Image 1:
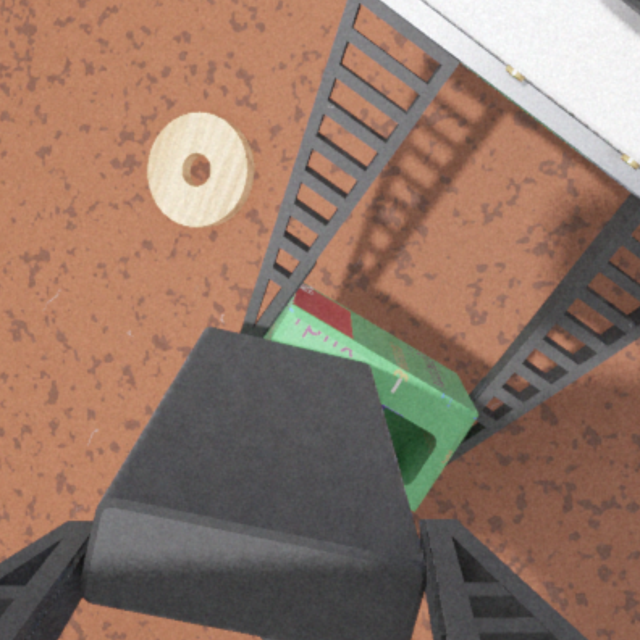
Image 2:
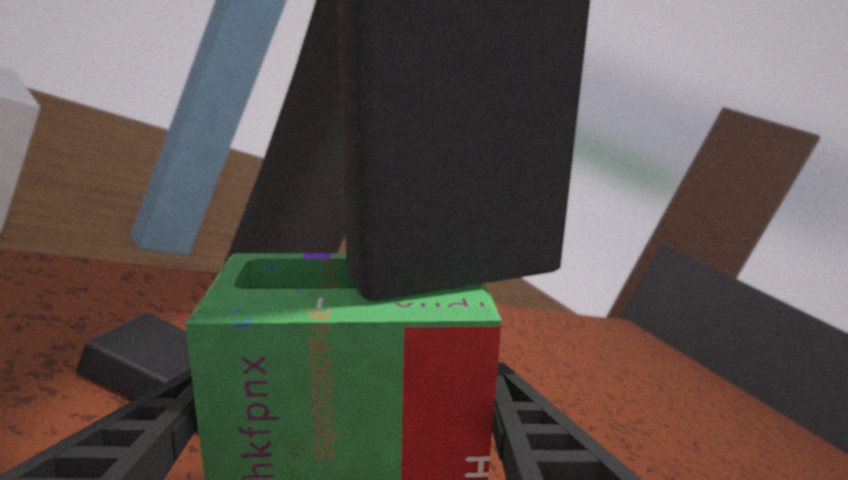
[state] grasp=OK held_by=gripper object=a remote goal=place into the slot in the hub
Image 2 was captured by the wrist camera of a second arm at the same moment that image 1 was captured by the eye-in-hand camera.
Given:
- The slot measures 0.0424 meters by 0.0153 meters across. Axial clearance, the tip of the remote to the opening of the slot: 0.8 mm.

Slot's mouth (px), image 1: [351, 422]
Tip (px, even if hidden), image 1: [283, 371]
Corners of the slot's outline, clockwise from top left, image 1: [292, 352], [441, 438], [408, 489], [259, 404]
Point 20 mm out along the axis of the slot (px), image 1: [353, 448]
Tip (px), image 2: [455, 273]
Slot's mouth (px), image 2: [349, 272]
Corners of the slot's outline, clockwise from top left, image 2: [247, 258], [451, 258], [461, 288], [230, 289]
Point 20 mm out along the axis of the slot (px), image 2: [348, 173]
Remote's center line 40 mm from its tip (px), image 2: [464, 59]
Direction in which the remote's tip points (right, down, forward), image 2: [-0.02, 0.93, 0.36]
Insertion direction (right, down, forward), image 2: [-0.03, 0.94, 0.33]
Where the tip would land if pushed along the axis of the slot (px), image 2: [455, 277]
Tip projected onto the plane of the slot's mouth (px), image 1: [283, 370]

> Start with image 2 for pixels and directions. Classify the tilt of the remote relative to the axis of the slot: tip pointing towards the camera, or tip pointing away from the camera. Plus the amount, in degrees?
Away, 1.3 deg

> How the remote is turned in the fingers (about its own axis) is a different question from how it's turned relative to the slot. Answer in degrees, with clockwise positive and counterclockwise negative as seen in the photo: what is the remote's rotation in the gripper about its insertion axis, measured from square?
+13.9°

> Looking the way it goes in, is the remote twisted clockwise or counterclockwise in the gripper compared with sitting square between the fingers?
It's twisted clockwise in the gripper.

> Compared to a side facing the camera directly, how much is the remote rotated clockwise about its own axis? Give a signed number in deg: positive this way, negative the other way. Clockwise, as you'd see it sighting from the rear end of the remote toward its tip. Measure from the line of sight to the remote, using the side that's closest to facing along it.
-25.8

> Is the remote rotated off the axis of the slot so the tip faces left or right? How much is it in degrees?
Right, 0.8 deg

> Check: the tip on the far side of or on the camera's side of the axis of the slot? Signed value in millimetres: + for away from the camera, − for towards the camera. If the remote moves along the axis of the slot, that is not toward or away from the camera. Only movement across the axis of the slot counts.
-1

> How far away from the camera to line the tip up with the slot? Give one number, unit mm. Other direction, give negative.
+1

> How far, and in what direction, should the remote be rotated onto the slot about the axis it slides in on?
17.4 degrees clockwise

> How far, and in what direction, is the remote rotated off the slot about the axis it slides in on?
17.4 degrees counterclockwise

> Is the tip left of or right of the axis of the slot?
Right

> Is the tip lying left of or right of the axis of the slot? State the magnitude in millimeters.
Right, 21 mm

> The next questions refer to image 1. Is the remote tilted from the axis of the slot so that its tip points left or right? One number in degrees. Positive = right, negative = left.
-1.3
